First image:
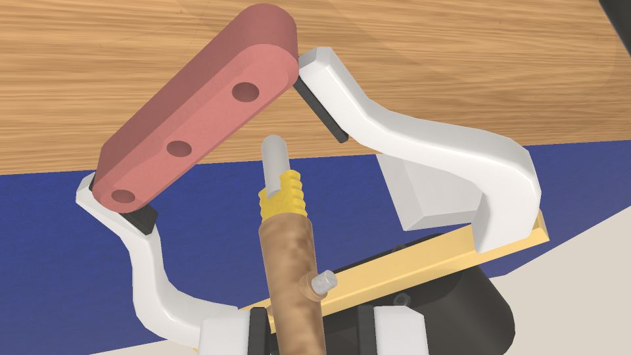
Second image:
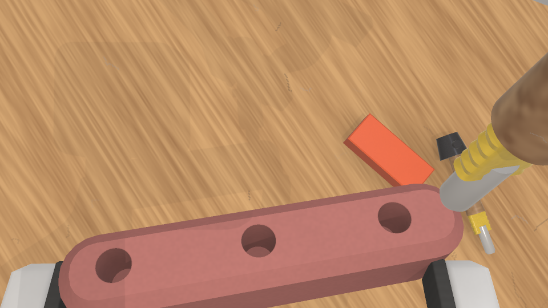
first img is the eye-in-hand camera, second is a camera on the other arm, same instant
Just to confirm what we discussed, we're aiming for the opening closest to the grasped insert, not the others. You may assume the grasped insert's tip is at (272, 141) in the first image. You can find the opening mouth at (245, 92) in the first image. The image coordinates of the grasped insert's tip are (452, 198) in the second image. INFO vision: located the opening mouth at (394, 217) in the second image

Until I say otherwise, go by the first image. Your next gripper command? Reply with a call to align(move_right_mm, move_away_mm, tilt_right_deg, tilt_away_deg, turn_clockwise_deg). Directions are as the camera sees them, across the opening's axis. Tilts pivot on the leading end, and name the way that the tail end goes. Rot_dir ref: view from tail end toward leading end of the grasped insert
align(-5.5, 0.6, -5, 1, 0)
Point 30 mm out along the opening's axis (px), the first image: (243, 207)
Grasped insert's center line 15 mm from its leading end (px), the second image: (504, 151)
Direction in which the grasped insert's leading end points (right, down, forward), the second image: [-0.11, 0.44, 0.89]
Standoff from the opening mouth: 14.4 mm
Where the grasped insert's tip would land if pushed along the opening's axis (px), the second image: (424, 234)
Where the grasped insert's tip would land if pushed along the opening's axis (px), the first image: (272, 91)
